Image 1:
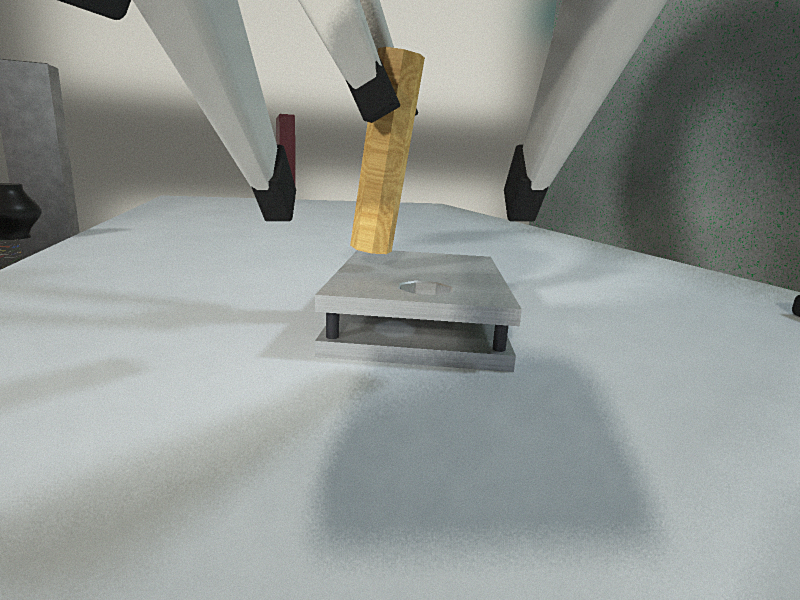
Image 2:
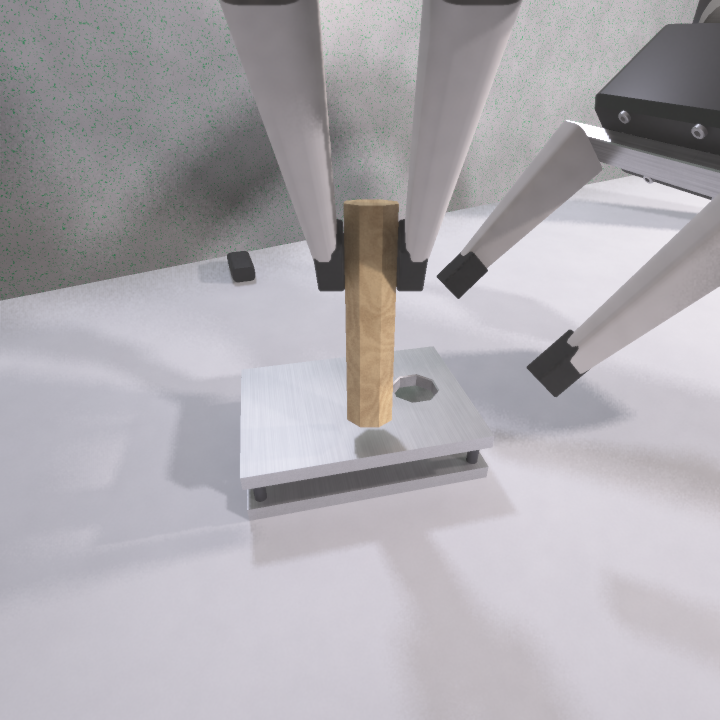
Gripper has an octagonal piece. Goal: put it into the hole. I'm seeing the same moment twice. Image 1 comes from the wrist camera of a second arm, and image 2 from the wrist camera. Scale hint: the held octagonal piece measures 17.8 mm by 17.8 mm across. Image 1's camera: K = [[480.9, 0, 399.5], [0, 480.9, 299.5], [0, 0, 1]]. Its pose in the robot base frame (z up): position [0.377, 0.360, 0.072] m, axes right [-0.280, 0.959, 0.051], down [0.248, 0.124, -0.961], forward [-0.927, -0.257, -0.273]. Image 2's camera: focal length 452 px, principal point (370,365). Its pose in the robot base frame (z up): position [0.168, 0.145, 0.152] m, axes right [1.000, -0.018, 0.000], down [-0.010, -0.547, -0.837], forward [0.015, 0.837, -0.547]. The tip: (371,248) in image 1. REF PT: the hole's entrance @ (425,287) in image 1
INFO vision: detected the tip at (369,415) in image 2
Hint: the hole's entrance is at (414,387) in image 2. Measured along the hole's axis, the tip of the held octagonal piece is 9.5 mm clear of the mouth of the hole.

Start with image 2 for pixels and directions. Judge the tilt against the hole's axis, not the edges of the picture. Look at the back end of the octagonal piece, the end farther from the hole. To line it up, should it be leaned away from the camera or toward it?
Toward it

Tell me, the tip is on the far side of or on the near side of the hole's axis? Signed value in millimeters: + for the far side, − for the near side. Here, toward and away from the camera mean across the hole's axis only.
-33.3

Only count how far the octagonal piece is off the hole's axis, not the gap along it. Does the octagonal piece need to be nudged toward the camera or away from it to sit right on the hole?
Away from it

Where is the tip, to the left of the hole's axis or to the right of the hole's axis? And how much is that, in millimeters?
19.4 mm left

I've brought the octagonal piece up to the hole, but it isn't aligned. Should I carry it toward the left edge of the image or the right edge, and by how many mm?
The right edge, 19.4 mm
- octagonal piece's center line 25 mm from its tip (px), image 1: (379,193)
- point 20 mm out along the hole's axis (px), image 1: (428,238)
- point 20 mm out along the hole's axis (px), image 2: (417,352)
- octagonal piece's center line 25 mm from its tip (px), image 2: (369,359)
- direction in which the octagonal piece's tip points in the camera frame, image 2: [-0.01, 0.90, 0.43]
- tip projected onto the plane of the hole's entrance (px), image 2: (369,432)
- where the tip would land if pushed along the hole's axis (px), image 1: (370,268)
